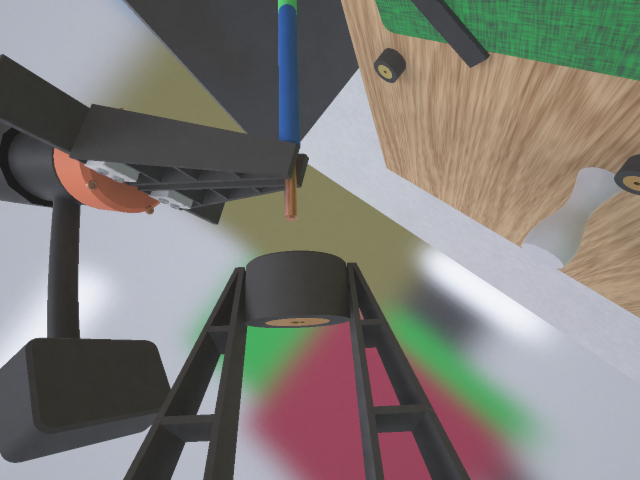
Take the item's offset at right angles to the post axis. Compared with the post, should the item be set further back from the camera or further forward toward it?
Further forward

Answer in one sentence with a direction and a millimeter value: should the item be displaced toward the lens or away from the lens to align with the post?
It should be displaced 1.8 mm toward the lens.

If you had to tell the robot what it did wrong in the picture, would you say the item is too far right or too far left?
I'd say it's too far right.
